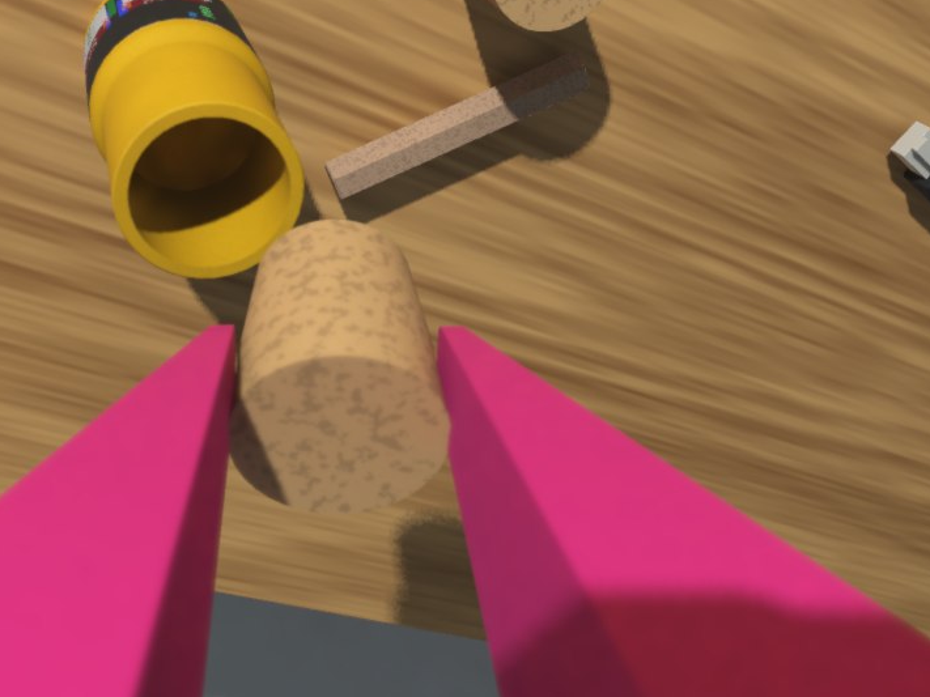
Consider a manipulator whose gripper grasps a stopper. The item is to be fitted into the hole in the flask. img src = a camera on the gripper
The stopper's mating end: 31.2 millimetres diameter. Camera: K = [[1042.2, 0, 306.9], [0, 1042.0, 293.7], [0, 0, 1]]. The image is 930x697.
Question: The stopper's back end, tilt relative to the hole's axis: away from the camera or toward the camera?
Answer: away

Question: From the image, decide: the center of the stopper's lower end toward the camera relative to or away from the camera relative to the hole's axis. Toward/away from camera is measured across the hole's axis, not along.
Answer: away

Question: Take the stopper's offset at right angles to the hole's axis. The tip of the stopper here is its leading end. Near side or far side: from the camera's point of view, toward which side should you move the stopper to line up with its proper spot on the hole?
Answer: Near side

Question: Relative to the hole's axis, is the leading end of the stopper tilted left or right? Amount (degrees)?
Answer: right, 14°

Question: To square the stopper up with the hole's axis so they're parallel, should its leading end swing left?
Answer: yes

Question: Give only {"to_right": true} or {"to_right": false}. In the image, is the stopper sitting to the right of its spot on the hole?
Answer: {"to_right": true}

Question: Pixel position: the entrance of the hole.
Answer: (210, 194)

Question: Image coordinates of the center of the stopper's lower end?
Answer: (333, 283)

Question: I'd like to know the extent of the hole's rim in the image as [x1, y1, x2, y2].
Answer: [127, 116, 290, 266]

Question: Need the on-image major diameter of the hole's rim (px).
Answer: 164 px

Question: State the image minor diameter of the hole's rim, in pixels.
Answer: 148 px

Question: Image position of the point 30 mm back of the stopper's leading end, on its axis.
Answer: (337, 401)

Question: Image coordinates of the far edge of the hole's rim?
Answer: (239, 260)

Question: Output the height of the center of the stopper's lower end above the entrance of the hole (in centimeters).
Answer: 2.8 cm

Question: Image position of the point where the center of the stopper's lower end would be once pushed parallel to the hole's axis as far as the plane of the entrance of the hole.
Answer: (300, 216)

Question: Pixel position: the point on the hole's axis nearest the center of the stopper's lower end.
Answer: (232, 261)
